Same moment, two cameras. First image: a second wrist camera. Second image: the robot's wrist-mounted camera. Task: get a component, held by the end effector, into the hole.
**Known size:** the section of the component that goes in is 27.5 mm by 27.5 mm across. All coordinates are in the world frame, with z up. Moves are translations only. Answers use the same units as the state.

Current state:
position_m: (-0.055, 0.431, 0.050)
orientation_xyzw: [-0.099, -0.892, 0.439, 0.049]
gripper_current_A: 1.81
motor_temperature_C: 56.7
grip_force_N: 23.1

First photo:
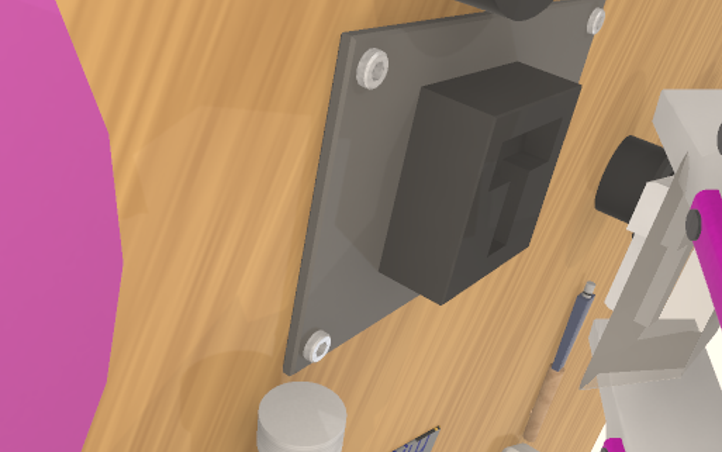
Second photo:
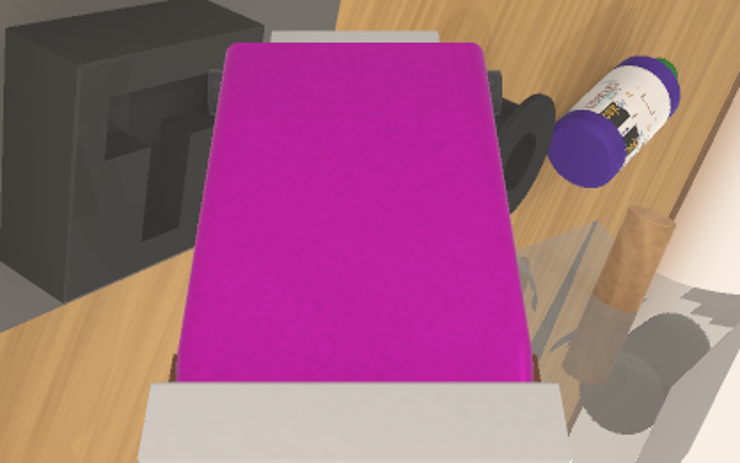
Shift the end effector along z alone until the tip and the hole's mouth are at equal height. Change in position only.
(0.000, 0.000, -0.026)
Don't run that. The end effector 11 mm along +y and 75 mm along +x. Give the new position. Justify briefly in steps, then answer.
Now at (-0.055, 0.431, 0.050)
Move by (0.075, 0.011, 0.000)
x: -0.055 + 0.075 = 0.020
y: 0.431 + 0.011 = 0.442
z: 0.050 + 0.000 = 0.050
So: (0.020, 0.442, 0.050)
